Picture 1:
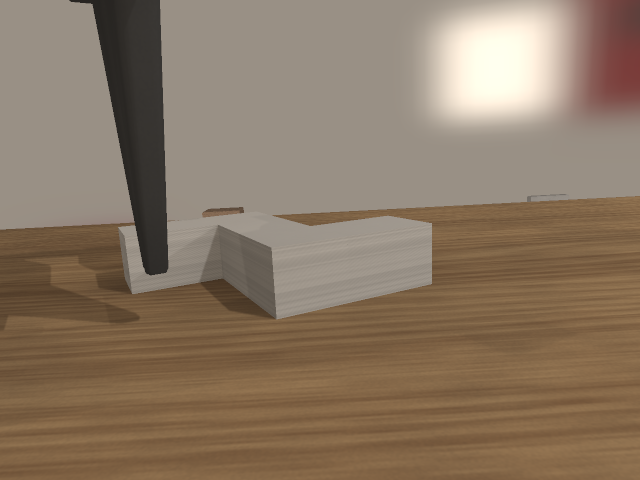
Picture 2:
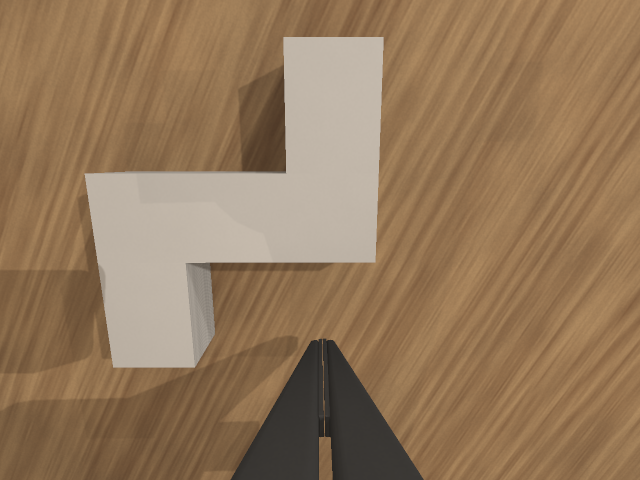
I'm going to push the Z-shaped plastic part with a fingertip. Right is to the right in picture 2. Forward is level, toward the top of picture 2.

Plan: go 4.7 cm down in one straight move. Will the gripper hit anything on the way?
Yes.
